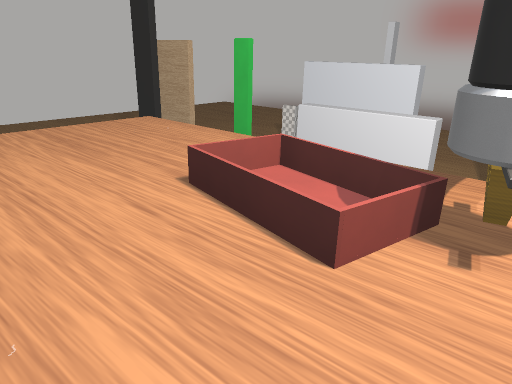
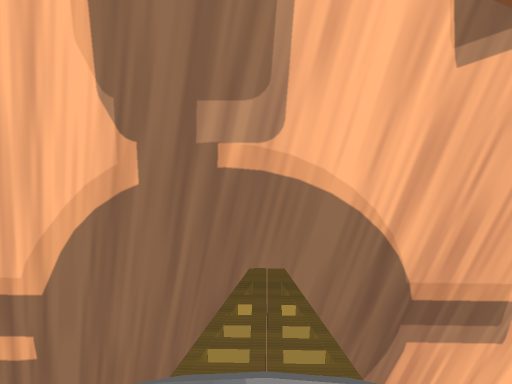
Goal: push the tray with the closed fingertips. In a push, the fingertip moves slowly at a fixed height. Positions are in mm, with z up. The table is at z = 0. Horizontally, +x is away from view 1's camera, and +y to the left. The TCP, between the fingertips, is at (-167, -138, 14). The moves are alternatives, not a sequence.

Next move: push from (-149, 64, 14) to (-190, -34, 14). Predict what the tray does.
It slides, and turns counterclockwise by about 20° (seen from above).

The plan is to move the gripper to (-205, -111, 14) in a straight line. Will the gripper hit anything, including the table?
No
